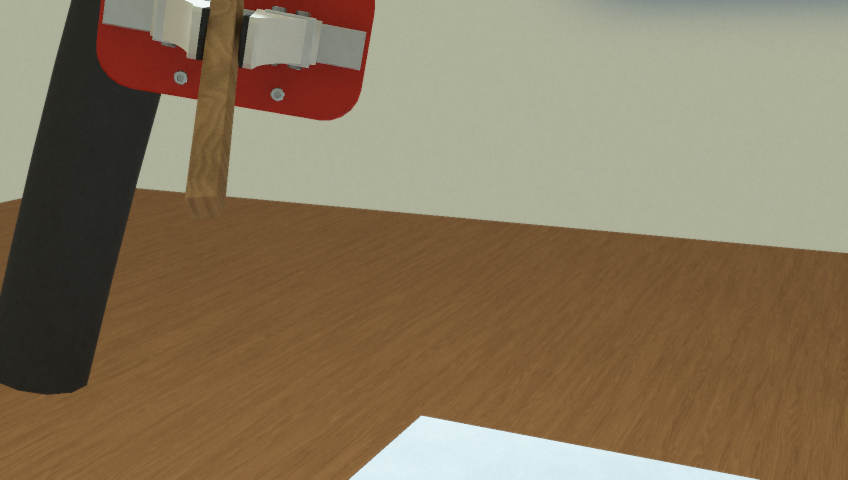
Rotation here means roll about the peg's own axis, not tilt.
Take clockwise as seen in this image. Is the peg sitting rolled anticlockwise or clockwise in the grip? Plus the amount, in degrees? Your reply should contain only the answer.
anticlockwise, 15.8°
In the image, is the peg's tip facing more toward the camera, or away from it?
toward
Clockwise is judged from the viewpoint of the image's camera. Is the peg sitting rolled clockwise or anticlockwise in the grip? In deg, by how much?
anticlockwise, 15.8°
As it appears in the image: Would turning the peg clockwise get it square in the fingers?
yes
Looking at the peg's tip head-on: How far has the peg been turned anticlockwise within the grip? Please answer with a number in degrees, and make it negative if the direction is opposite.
15.8
